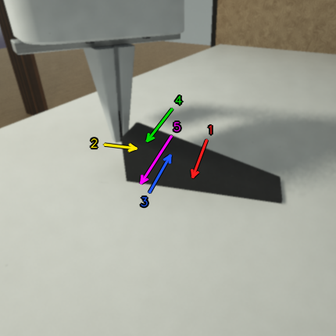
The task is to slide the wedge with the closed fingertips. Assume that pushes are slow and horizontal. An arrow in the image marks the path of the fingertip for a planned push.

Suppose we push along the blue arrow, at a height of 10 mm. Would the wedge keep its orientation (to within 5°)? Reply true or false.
false
